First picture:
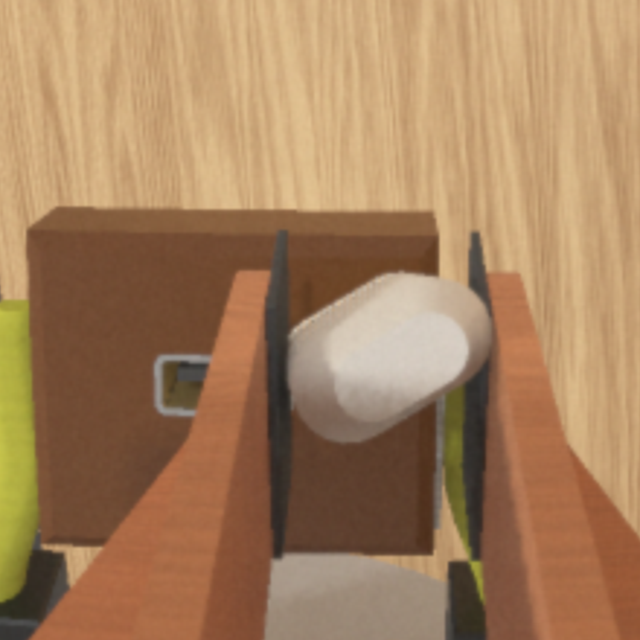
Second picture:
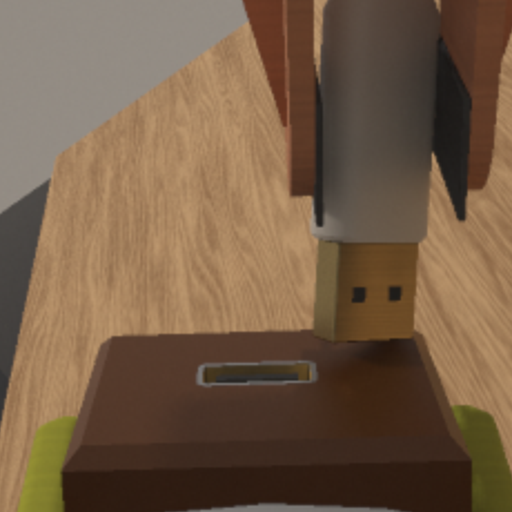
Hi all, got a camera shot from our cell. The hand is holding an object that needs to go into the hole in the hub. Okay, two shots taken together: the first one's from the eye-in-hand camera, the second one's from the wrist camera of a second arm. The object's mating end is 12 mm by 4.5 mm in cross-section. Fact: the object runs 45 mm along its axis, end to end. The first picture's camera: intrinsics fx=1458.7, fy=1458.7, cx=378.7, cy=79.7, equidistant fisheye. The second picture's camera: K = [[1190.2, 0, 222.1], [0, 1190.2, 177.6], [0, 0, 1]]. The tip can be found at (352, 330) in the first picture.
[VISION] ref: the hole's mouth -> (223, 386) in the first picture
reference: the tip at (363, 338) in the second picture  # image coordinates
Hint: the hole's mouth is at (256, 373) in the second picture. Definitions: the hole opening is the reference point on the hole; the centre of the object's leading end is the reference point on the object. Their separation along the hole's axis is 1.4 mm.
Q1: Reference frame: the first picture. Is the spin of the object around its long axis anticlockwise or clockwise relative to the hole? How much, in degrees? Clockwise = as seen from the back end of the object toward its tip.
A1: anticlockwise, 30.5°

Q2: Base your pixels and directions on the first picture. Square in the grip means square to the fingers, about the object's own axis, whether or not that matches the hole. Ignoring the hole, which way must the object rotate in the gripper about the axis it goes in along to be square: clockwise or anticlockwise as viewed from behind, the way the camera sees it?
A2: clockwise

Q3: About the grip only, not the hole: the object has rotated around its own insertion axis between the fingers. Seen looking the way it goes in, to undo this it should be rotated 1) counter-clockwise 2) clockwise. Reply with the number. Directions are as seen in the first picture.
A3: 2

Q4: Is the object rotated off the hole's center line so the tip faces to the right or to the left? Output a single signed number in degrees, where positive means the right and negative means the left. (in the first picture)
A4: -2.5

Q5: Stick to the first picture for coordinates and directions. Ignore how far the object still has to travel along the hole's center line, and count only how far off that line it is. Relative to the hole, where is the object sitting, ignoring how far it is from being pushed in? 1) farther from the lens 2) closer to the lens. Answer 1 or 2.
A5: 2

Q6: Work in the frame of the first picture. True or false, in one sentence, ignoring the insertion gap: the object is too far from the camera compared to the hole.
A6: False, it is not too far from the camera.

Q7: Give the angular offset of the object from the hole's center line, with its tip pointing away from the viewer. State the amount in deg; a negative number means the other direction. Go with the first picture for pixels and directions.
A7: 12.2
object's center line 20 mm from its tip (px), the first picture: (370, 343)
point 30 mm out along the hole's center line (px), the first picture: (184, 492)
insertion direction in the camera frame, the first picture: [0.00, -0.08, 1.00]
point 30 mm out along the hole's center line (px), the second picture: (247, 119)
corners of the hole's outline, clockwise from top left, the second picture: (203, 366), (309, 363), (312, 380), (202, 384)
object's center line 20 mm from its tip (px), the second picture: (373, 172)
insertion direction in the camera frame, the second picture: [0.04, 0.97, 0.24]
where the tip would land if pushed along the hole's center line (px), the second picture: (363, 349)
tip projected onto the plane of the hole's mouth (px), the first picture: (353, 326)

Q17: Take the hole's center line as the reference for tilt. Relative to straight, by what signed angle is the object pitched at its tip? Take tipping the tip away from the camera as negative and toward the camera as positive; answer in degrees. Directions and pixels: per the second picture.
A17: +11.6°
